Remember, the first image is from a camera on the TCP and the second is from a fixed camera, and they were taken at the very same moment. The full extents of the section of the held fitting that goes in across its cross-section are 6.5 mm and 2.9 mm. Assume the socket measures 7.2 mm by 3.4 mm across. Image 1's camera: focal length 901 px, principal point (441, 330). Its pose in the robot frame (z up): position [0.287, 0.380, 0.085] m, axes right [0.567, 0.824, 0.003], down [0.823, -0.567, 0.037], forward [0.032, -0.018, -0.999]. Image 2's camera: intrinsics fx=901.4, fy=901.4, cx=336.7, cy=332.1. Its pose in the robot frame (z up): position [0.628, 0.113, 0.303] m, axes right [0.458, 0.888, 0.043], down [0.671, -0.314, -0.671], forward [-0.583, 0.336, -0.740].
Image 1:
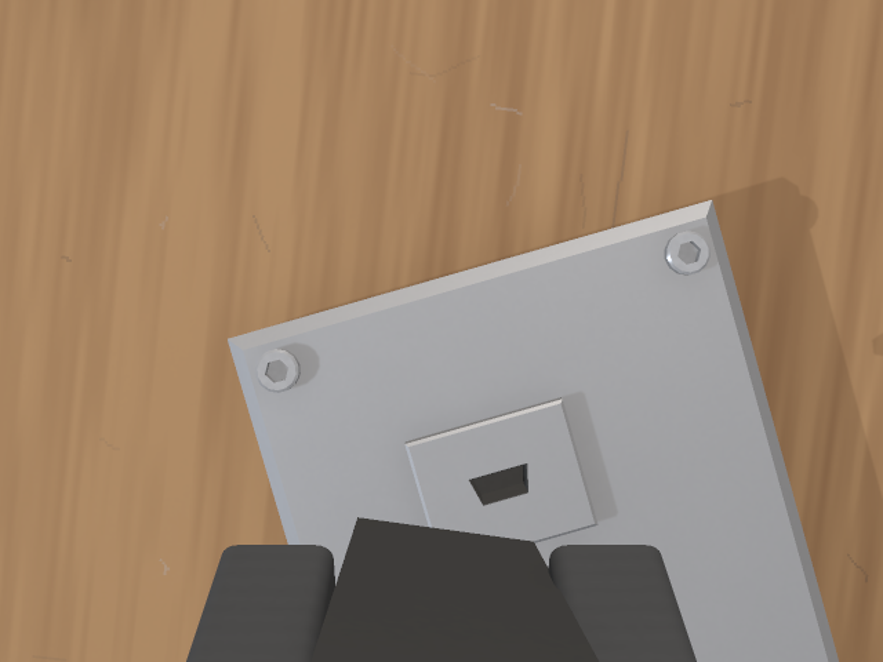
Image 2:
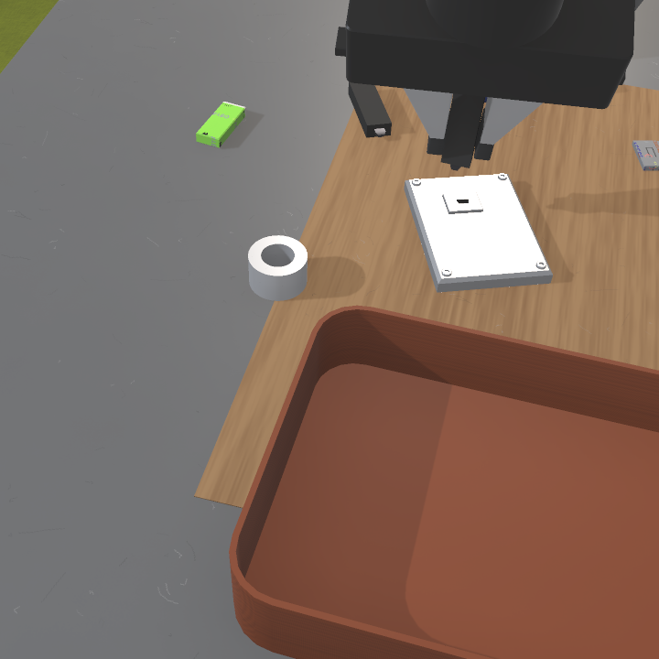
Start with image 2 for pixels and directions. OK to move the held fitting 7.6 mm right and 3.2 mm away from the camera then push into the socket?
No. Swing the held fitting's rear end 2° towards the camera, pivoting on its leading end. Turn it 24° counterclockwise, as seen from its rear end. Then make that move, and slide it straight in.
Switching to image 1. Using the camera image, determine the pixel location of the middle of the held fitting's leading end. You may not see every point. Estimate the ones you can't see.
(437, 563)
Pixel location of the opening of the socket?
(501, 485)
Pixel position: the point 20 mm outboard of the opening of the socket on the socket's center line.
(515, 527)
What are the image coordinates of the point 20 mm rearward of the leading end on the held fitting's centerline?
(442, 634)
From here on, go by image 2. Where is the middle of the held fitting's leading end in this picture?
(454, 169)
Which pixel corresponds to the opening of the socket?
(462, 201)
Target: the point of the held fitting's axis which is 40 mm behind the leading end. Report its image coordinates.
(467, 105)
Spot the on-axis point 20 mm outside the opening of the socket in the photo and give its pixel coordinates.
(468, 173)
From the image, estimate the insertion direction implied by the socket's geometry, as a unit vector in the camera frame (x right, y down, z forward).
[-0.04, 0.67, 0.74]
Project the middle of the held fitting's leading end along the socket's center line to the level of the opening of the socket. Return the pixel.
(449, 202)
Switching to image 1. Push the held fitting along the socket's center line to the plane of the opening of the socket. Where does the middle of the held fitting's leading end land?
(437, 507)
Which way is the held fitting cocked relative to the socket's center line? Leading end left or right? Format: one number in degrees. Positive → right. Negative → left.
-1
